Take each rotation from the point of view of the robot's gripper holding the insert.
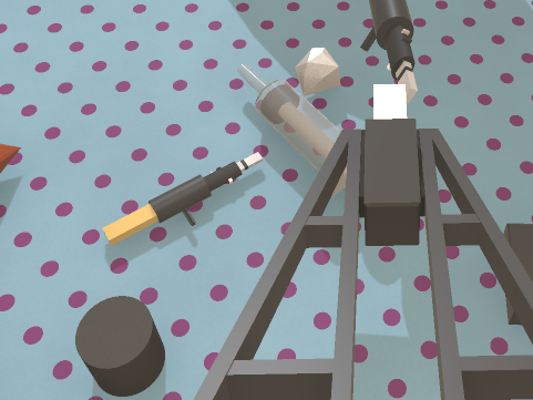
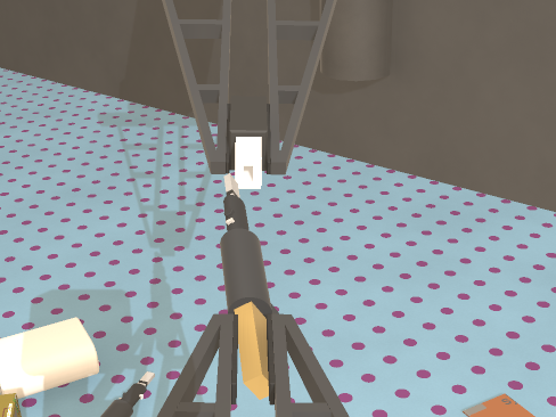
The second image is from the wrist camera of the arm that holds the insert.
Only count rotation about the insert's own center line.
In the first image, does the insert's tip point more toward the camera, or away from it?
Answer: toward

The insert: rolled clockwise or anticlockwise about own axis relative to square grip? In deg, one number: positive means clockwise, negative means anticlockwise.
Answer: -30
